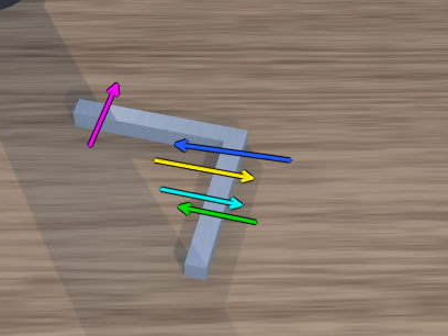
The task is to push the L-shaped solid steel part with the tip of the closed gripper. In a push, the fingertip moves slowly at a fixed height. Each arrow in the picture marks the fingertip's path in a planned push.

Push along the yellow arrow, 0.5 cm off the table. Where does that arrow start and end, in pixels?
From (155, 160) to (251, 178)

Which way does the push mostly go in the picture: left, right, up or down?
right

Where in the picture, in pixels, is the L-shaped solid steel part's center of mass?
(185, 164)

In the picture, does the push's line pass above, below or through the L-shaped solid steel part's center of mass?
Through it

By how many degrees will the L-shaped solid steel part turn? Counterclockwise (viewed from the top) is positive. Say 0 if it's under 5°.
0
